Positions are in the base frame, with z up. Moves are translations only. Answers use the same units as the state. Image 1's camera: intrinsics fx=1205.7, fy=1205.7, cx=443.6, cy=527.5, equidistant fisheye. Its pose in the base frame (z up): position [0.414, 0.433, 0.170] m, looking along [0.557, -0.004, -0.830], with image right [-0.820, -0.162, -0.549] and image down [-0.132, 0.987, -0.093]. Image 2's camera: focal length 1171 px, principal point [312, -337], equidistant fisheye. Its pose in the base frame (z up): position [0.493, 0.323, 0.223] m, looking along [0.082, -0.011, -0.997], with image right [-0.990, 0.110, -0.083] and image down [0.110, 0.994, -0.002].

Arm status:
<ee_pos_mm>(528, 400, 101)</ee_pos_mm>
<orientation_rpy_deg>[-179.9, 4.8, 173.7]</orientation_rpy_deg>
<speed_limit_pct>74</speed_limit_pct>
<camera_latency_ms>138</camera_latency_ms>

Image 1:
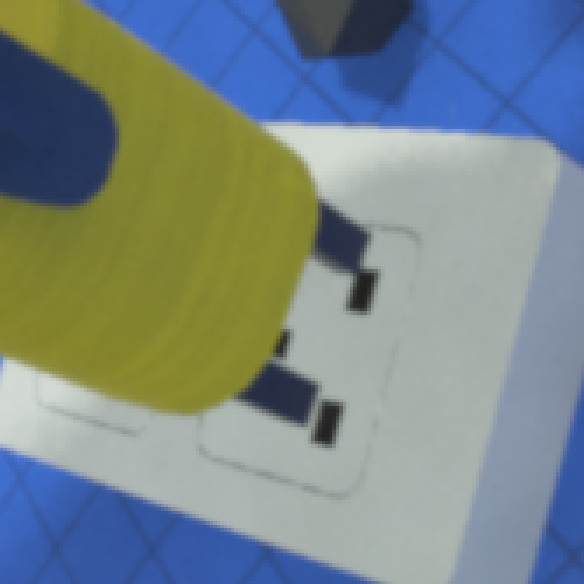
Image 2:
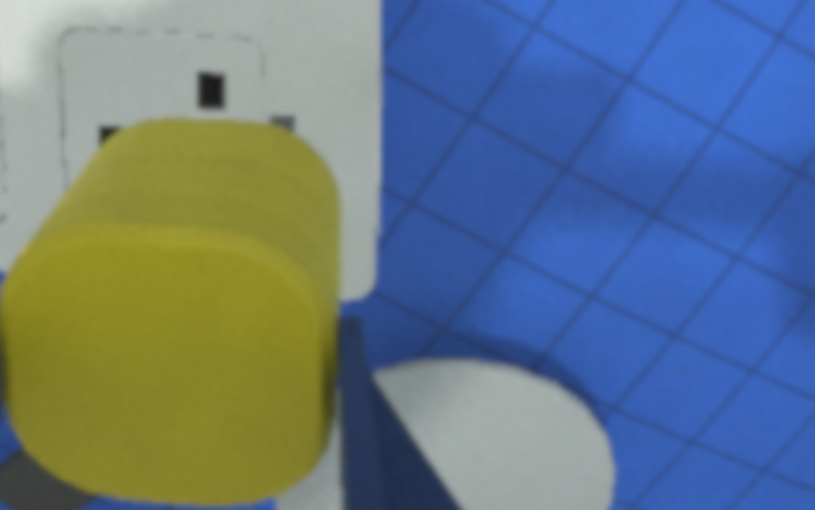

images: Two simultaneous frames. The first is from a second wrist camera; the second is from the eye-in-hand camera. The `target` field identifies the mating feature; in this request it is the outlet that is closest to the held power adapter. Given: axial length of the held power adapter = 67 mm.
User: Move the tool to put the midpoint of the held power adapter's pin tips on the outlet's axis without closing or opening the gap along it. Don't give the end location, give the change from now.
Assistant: (16, 0, 0)
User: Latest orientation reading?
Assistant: [-179.9, 4.8, 173.7]
